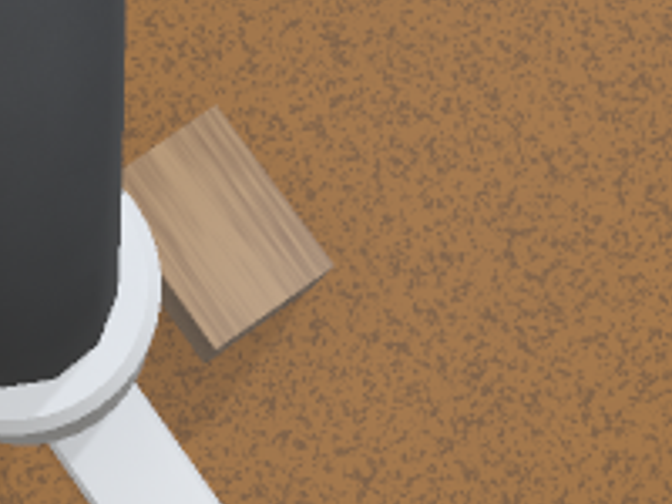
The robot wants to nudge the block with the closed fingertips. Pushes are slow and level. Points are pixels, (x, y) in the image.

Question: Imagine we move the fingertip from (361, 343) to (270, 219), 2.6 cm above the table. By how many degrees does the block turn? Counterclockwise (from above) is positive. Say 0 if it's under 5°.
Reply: 39
